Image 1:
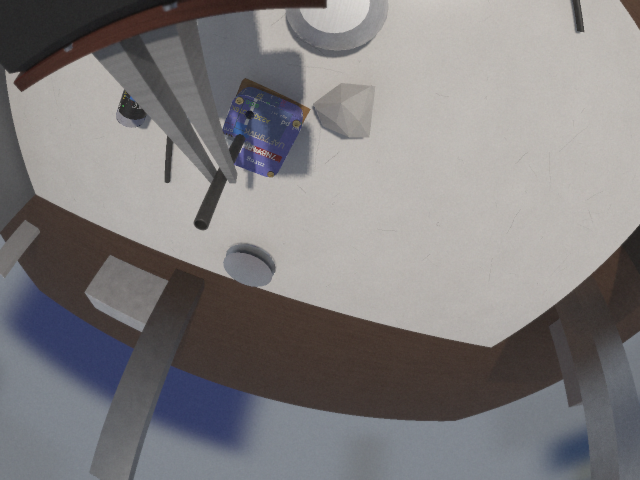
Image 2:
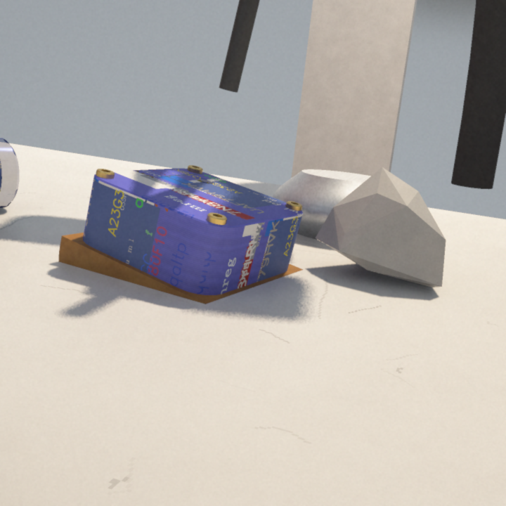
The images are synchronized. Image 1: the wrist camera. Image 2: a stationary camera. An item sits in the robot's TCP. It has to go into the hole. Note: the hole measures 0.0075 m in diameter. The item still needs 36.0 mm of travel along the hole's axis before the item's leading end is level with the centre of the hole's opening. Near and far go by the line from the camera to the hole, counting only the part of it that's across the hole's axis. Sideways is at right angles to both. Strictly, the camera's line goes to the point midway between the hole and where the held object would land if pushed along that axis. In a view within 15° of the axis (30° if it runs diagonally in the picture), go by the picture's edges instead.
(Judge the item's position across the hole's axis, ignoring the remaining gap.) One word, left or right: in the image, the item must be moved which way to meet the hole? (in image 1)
left

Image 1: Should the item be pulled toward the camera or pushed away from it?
pulled

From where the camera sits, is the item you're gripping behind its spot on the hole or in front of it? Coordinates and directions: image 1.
Behind

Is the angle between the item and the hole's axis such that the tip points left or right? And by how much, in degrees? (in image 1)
Left, 1 degree

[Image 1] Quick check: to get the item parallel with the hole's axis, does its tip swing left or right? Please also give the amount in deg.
Right, 1 degree

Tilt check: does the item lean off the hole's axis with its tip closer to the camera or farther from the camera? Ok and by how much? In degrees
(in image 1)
0 degrees

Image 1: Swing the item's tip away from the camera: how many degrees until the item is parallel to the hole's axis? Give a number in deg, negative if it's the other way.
0
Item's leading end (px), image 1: (240,138)
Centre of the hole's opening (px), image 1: (249,115)
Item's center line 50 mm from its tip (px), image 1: (218,183)
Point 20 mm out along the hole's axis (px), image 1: (243,125)
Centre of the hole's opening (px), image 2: (204,180)
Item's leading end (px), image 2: (228,89)
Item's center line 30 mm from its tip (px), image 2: (248,6)
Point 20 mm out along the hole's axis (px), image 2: (216,130)
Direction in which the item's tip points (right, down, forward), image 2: [-0.25, 0.92, 0.29]
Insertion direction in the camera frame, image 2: [-0.24, 0.93, 0.28]
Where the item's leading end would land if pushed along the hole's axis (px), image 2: (206,182)
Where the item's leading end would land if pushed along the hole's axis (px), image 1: (251,118)

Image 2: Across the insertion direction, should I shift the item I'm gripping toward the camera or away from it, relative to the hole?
I should shift it away from the camera.
